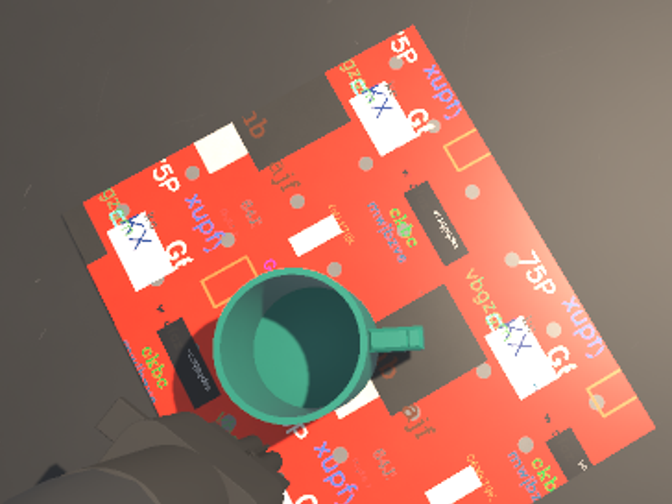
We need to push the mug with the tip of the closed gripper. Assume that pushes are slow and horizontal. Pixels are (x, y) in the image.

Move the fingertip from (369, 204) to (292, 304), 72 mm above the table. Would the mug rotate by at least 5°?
Yes

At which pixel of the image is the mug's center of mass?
(315, 345)

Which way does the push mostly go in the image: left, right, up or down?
down
